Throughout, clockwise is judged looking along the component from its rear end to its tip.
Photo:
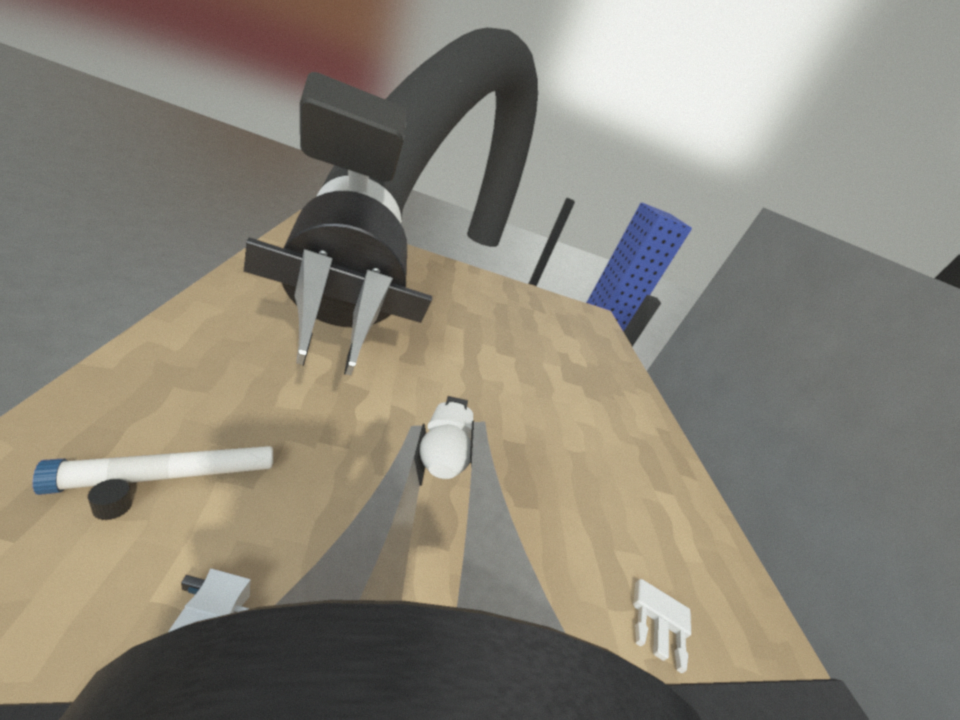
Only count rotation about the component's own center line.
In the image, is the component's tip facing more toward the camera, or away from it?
Away
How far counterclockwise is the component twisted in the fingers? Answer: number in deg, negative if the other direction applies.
-18
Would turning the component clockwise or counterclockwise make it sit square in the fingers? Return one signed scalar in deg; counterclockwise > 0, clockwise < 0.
18
